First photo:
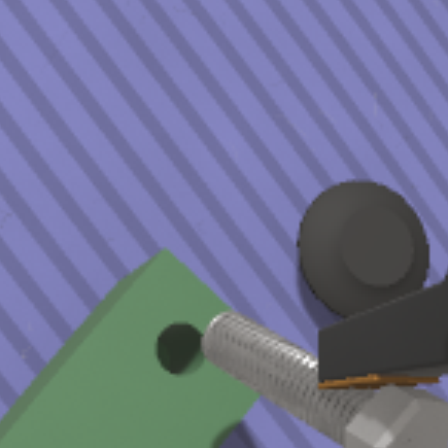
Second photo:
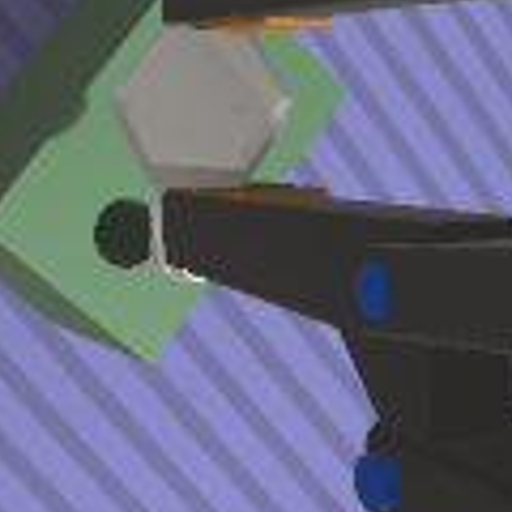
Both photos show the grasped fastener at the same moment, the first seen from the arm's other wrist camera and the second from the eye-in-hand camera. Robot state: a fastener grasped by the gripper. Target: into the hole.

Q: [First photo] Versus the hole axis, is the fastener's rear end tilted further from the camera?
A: yes
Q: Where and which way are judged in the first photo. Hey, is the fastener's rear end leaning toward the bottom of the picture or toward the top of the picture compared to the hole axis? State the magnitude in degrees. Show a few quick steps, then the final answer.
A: Tip at [224, 336]
30 mm back along its center line: [342, 408]
If it were straight, that would be at [290, 315]
The difference has a component of 106.8 px toward the bottom of the picture
At about 6.84 px/mm, that's 106.8 / 6.84 = 15.6 mm
Its rear end leans asin(15.6 / 30) = 31° that way, so its tip points toward the top of the picture
So: down, 31°
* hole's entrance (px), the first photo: [181, 349]
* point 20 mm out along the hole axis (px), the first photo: [213, 338]
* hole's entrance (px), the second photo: [127, 233]
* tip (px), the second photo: [187, 248]
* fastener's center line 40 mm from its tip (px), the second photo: [200, 115]
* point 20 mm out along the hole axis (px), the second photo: [185, 245]
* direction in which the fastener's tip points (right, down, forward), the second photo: [-0.05, 0.44, 0.90]
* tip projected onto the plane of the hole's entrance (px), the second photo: [120, 233]
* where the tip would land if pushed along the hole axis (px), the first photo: [186, 349]
